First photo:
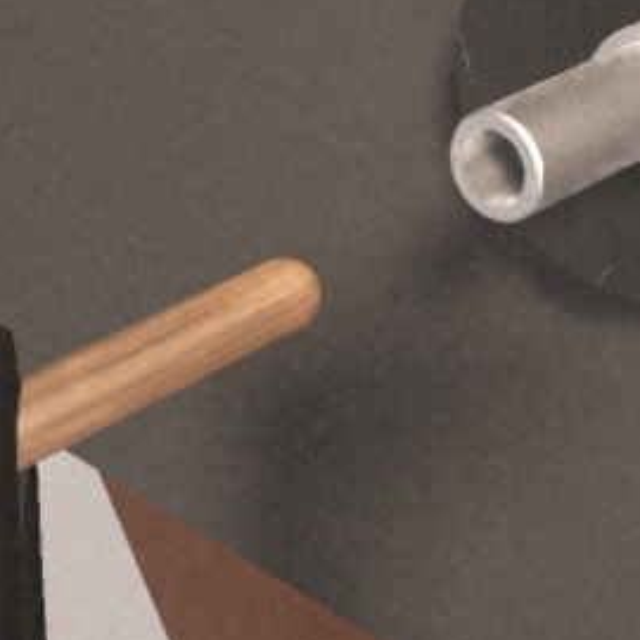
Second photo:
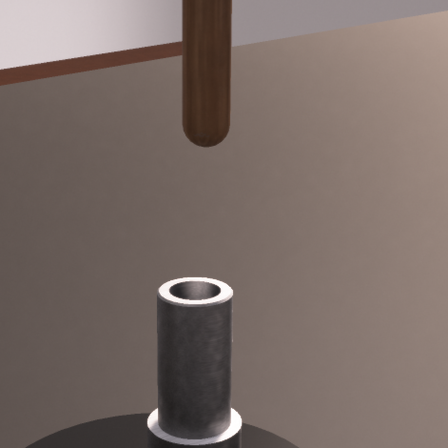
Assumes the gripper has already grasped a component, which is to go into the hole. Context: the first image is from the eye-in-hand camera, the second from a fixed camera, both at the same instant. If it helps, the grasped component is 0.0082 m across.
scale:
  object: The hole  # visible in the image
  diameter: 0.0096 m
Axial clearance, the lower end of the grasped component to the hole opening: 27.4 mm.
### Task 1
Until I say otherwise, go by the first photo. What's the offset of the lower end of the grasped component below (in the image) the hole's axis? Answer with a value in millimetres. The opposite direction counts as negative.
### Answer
2.7
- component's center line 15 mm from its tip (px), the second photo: (206, 58)
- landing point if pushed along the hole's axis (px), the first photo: (496, 191)
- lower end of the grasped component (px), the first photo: (312, 281)
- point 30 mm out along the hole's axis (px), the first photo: (287, 265)
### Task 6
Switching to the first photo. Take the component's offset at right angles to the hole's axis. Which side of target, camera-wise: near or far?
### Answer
Far.
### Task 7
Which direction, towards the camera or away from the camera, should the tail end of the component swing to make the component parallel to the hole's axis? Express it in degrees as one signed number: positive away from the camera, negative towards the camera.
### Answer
0.0
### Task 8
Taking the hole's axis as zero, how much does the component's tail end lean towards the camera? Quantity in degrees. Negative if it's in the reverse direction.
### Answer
0.0
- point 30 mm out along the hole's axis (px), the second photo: (195, 128)
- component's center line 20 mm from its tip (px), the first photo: (157, 356)
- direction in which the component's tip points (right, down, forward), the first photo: [0.85, -0.41, 0.32]
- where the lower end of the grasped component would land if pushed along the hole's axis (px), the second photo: (205, 294)
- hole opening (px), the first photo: (492, 168)
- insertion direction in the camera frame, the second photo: [-0.01, 0.94, 0.34]
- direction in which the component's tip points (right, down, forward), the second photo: [-0.01, 0.94, 0.34]
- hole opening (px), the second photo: (195, 290)
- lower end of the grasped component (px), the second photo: (206, 146)
